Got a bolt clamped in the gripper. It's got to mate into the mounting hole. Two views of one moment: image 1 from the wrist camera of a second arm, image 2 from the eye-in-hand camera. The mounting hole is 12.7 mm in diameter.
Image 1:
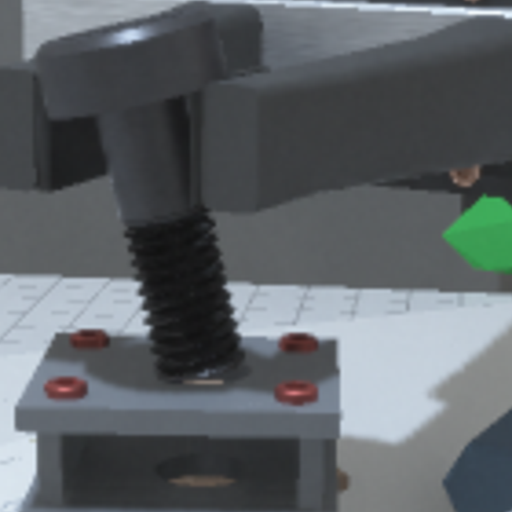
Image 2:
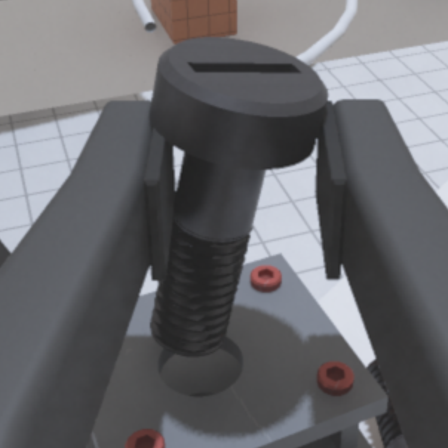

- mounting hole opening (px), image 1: [203, 370]
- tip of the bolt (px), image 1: [201, 368]
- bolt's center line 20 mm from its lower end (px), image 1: [166, 218]
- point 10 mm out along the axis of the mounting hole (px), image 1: [203, 296]
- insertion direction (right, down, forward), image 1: [-0.01, 0.97, 0.24]
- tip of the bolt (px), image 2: [187, 331]
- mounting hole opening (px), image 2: [200, 362]
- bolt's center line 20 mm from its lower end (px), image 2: [211, 223]
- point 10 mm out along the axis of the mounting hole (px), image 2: [198, 312]
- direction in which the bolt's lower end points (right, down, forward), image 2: [-0.20, 0.89, 0.41]
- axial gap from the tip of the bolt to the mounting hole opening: 1.7 mm
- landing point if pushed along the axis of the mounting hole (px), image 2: [187, 339]
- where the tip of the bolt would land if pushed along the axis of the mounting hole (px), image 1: [201, 381]

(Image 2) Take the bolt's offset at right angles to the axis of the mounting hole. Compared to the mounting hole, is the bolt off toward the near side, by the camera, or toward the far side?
Toward the far side, 4.7 mm.

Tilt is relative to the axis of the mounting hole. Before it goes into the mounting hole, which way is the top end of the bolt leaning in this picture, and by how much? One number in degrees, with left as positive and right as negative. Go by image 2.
-12°

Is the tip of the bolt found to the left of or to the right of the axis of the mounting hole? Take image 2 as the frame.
left

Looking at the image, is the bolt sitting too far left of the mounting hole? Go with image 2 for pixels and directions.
Yes

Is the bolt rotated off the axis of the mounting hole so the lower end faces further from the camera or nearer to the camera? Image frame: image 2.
nearer

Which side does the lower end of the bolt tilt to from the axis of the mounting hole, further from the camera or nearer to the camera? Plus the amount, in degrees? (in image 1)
1° nearer
